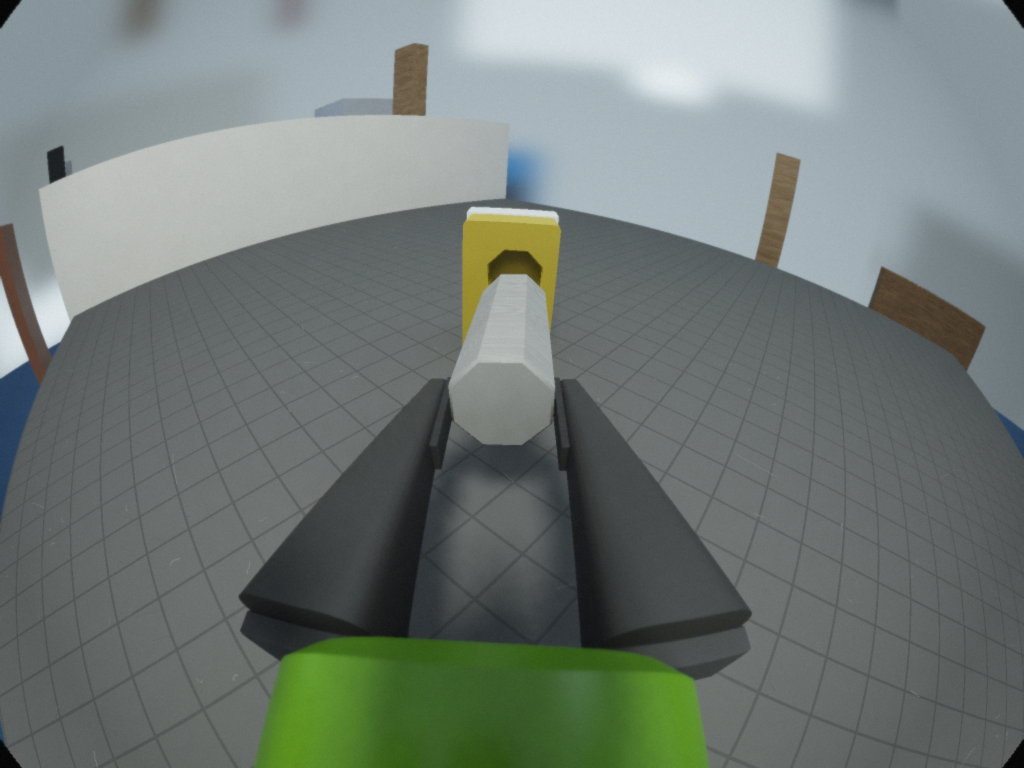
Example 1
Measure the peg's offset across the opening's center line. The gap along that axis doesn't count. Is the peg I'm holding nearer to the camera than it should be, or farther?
It's farther than it should be.
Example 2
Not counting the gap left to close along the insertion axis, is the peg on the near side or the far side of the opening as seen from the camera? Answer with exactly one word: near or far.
far
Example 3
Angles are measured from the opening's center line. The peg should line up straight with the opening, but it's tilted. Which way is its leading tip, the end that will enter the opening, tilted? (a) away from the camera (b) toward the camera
a
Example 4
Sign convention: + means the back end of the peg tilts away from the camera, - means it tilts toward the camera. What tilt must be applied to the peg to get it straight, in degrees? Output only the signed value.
+3
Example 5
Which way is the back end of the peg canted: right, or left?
It's canted left.
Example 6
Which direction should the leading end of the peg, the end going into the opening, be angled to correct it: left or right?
left
